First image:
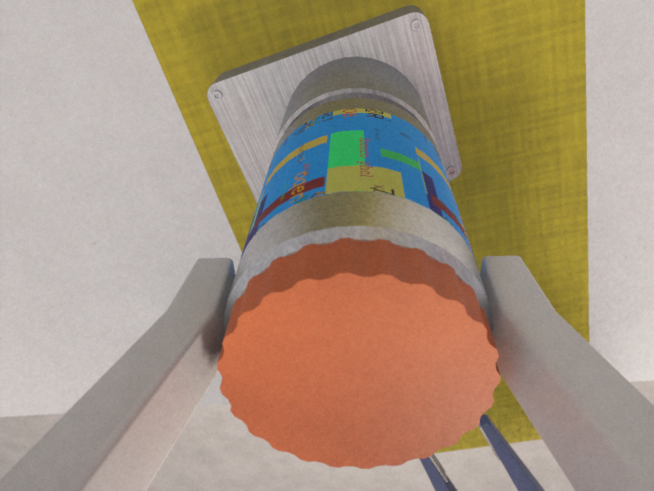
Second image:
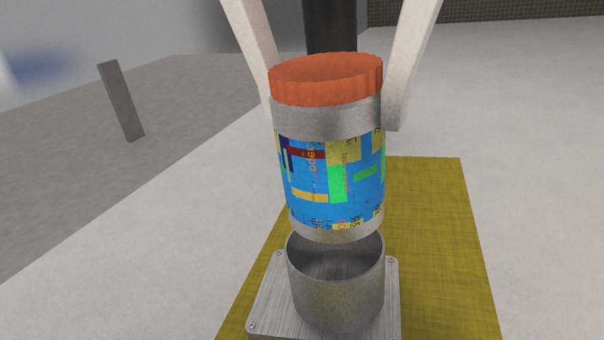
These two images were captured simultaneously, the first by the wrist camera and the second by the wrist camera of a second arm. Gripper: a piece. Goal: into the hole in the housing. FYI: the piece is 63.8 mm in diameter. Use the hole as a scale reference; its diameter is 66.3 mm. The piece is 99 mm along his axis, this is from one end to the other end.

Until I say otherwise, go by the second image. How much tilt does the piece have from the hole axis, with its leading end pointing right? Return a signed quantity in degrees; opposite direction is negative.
0
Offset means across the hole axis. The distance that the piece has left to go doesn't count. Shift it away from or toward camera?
Toward
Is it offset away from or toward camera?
Away
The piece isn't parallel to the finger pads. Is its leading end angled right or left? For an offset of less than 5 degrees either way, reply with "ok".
ok
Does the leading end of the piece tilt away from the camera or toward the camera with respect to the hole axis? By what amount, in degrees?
away, 1 degree
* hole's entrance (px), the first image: [354, 172]
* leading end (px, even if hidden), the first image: [355, 180]
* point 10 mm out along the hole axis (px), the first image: [355, 182]
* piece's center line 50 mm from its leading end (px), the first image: [356, 256]
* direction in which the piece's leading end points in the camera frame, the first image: [0.04, -0.55, 0.83]
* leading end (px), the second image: [336, 213]
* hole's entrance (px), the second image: [333, 243]
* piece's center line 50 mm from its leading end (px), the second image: [330, 147]
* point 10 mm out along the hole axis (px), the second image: [332, 232]
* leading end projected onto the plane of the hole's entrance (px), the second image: [337, 237]
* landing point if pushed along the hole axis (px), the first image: [355, 157]
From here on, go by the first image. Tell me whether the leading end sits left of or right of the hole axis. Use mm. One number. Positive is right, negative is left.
0.2
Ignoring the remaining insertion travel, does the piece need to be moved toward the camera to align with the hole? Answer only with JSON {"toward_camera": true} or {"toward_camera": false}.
{"toward_camera": false}
